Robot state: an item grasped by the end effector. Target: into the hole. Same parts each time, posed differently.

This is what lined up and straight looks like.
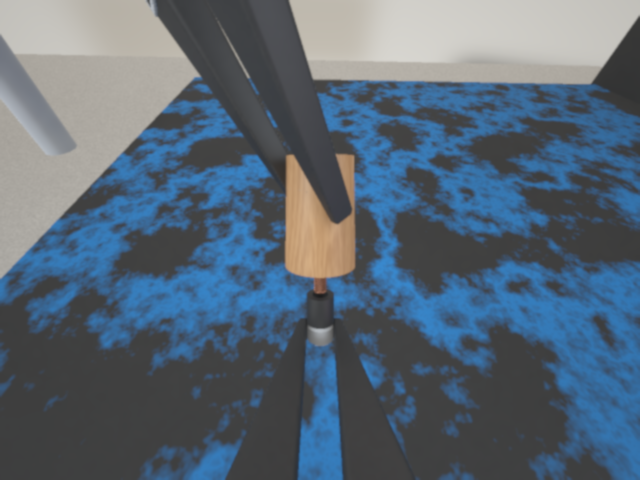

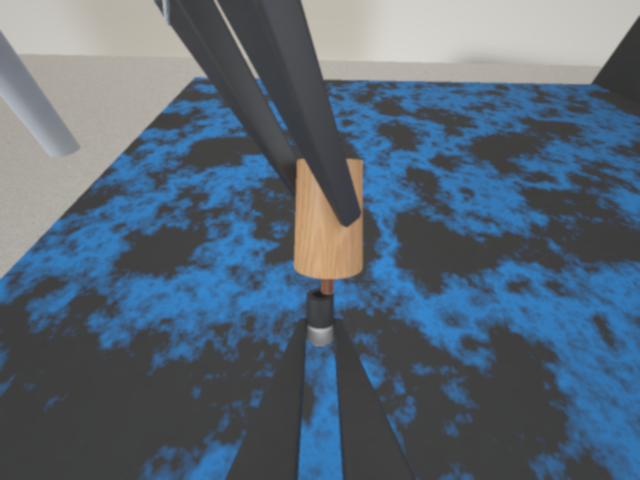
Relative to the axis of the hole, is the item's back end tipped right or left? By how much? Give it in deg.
Right, 1°
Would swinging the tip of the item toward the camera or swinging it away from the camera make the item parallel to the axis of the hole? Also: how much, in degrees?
0°
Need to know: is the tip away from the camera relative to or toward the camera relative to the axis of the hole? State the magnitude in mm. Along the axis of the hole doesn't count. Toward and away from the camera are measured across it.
Away, 2.1 mm
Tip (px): (327,291)
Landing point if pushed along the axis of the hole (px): (327,292)

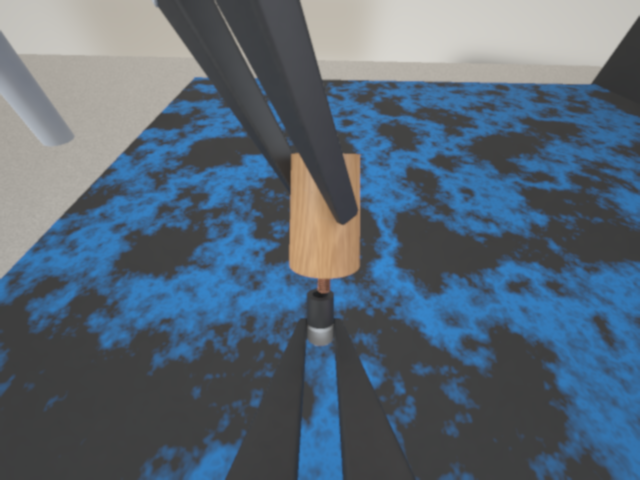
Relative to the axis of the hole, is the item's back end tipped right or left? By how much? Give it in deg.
0°
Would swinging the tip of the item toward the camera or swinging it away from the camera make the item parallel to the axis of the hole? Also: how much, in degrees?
Toward, 2°
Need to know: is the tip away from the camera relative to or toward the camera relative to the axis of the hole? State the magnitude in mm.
Toward, 0.3 mm
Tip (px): (324,289)
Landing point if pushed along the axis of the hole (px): (323,294)

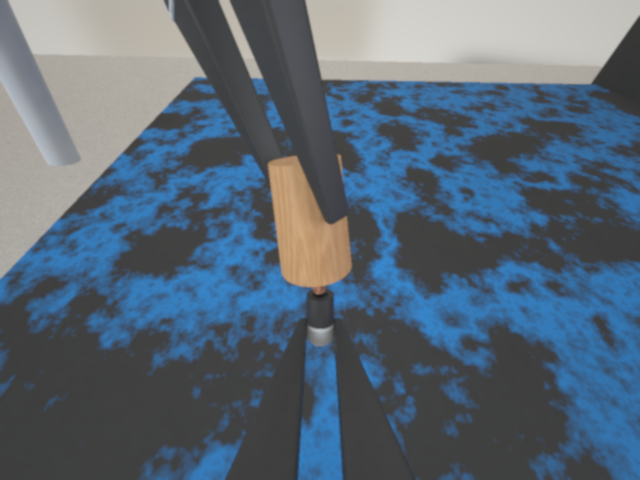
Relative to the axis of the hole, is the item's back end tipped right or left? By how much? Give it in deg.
Left, 5°
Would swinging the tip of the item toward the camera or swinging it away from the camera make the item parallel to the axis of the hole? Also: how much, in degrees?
Toward, 10°
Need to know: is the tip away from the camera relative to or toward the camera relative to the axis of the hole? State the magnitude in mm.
Away, 1.2 mm
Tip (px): (319,290)
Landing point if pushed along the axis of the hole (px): (319,293)

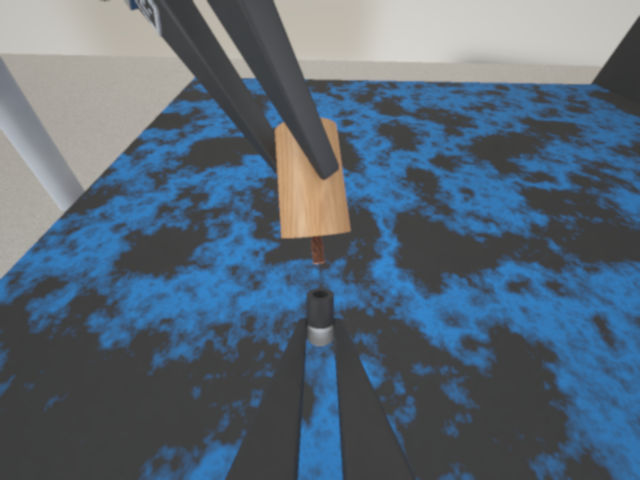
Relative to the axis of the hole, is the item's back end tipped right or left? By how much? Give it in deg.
Left, 5°
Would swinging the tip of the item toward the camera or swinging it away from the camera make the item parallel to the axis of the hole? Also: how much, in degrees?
Away, 11°
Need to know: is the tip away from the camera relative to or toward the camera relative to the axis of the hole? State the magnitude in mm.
Away, 1.3 mm
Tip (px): (318,262)
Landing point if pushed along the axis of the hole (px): (319,292)

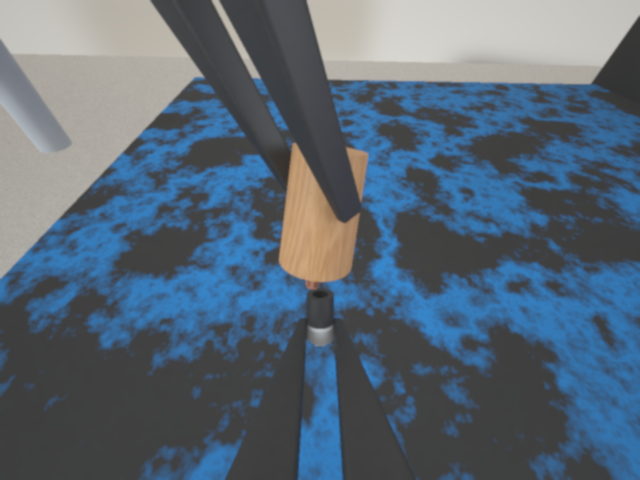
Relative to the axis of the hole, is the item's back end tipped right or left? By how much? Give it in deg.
Right, 7°
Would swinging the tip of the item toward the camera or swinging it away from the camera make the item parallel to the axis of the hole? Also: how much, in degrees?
Toward, 10°
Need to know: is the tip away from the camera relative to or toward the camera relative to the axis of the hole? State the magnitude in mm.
Toward, 1.9 mm
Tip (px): (312,285)
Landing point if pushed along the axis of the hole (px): (312,296)

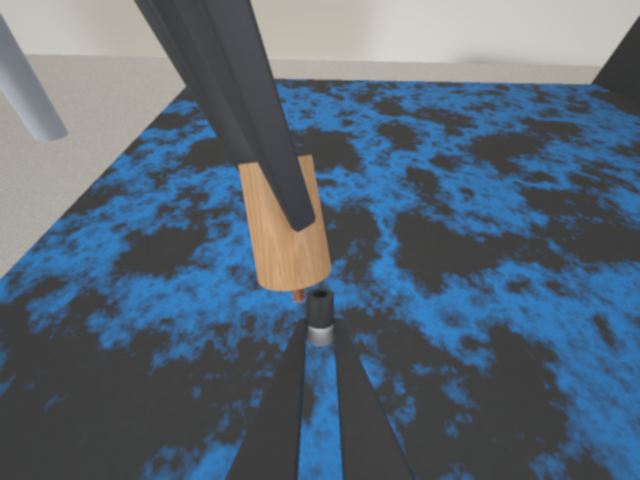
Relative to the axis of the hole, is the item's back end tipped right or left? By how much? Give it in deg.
Left, 7°
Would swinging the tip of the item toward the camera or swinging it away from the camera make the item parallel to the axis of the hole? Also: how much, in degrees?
Toward, 3°
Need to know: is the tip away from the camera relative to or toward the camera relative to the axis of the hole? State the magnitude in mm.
Toward, 5.2 mm
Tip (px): (299,298)
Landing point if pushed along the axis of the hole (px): (299,299)

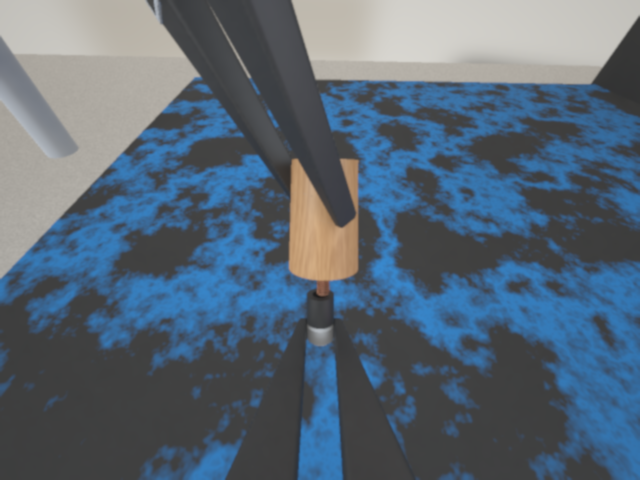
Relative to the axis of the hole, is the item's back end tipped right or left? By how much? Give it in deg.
Right, 1°
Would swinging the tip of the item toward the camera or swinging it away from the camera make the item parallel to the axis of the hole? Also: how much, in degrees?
0°
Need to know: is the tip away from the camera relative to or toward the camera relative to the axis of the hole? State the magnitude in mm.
Away, 0.8 mm
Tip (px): (323,293)
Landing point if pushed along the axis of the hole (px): (323,293)
